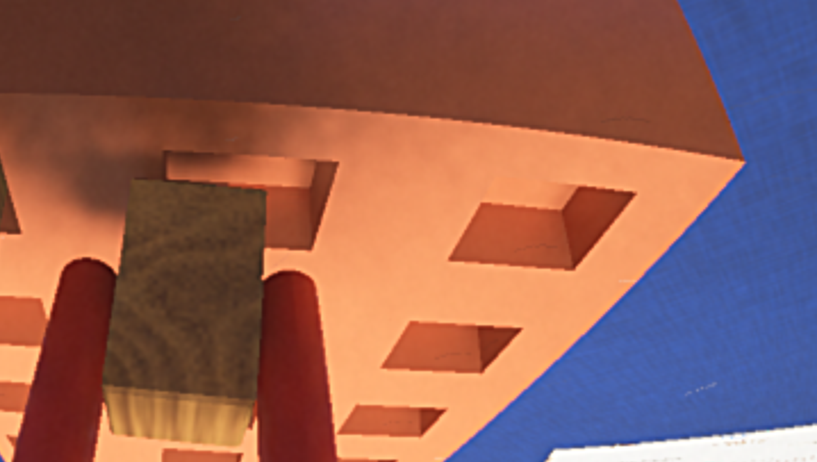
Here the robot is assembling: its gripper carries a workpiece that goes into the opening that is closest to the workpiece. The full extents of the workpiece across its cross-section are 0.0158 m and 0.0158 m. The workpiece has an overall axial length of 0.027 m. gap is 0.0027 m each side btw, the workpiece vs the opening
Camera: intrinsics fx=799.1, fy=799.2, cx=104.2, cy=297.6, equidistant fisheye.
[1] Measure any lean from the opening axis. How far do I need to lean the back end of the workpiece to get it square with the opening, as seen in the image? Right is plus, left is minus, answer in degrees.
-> 2°
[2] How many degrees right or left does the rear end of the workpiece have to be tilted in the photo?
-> 2° right.
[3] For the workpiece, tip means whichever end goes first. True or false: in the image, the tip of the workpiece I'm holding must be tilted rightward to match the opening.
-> False
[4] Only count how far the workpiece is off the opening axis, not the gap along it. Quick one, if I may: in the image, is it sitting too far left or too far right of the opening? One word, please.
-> left
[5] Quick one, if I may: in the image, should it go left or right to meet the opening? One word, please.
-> right
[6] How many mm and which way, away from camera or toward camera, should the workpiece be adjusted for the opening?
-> 3 mm away from the camera.
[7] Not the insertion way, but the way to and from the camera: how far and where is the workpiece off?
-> 3 mm too close to the camera
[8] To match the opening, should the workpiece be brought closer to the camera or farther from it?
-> Farther
